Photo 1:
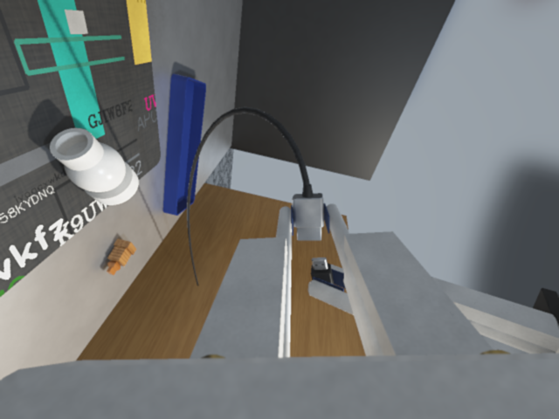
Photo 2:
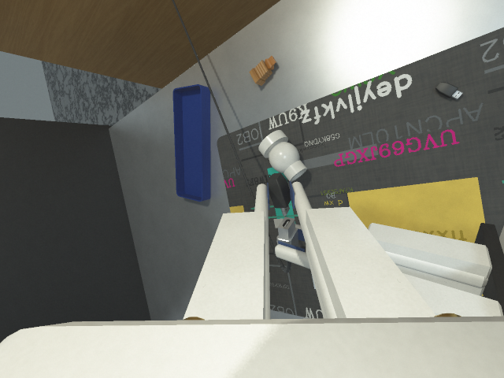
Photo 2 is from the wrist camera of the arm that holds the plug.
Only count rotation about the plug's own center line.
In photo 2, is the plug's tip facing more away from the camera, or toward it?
away

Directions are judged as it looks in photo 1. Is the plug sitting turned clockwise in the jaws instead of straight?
no
